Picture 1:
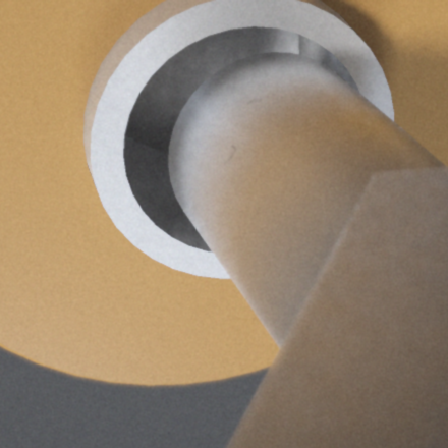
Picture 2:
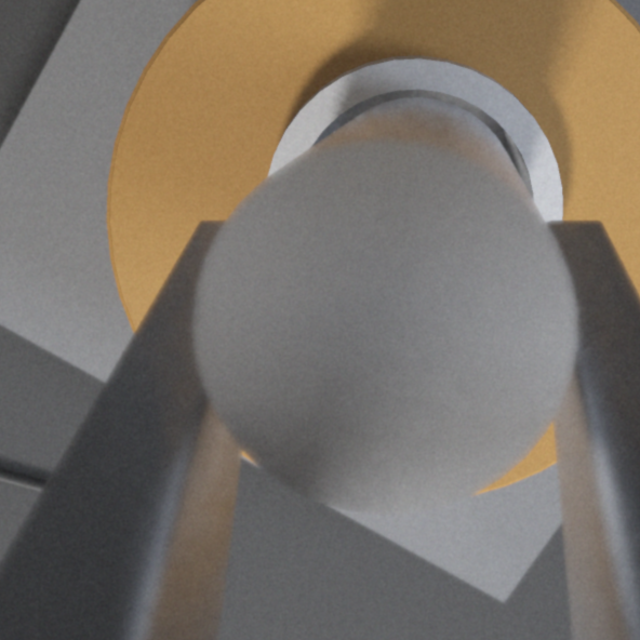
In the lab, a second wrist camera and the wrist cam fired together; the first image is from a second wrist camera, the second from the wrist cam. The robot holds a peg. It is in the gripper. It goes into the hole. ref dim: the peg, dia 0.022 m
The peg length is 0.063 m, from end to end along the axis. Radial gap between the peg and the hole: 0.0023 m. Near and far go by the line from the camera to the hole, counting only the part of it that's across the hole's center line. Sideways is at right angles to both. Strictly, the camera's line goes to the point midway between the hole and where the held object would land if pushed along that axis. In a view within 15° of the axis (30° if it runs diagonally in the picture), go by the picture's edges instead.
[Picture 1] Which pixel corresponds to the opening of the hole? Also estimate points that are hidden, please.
[250, 147]
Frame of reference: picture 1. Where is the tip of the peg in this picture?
[270, 153]
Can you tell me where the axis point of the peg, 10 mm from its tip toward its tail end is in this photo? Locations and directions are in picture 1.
[305, 192]
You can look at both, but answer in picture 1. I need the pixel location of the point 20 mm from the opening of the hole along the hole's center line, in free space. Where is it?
[307, 242]
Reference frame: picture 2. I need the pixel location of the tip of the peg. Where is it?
[416, 199]
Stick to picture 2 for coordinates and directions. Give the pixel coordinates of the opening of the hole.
[414, 210]
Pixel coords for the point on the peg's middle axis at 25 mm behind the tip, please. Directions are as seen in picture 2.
[408, 233]
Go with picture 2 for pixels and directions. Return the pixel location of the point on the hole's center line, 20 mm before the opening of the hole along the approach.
[419, 254]
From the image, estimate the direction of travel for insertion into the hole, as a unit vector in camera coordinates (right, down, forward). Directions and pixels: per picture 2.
[-0.03, -0.27, 0.96]
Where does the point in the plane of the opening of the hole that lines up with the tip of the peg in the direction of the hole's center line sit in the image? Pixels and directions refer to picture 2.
[415, 195]
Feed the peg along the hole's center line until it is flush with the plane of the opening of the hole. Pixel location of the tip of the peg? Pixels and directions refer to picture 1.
[265, 144]
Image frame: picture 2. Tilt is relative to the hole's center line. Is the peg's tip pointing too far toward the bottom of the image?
Yes
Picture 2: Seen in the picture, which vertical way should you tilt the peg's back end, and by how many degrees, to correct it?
Down, 5°
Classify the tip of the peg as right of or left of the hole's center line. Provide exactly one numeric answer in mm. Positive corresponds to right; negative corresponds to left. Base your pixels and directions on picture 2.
0.2
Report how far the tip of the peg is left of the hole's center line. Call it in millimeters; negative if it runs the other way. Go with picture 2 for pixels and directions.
-0.2
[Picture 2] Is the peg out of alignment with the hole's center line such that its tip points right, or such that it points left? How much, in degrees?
3° right
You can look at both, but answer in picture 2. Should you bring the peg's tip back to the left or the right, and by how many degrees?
The left, 3°
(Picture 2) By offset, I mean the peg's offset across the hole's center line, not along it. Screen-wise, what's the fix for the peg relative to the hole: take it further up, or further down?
Take it further down on the screen.
